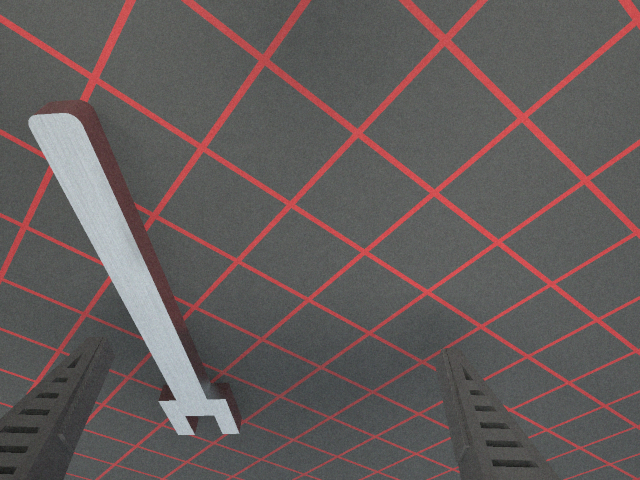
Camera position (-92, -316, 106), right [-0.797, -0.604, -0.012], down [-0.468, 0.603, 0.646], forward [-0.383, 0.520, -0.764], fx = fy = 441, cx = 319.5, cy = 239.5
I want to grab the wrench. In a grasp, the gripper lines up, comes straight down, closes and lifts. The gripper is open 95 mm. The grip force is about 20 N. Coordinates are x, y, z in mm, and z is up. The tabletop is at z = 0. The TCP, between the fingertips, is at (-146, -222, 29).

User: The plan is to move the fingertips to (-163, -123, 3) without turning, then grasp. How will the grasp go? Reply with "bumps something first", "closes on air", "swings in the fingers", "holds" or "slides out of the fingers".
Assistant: holds

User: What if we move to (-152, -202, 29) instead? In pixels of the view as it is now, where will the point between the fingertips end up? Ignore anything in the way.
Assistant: (257, 388)

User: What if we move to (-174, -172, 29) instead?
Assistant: (264, 442)
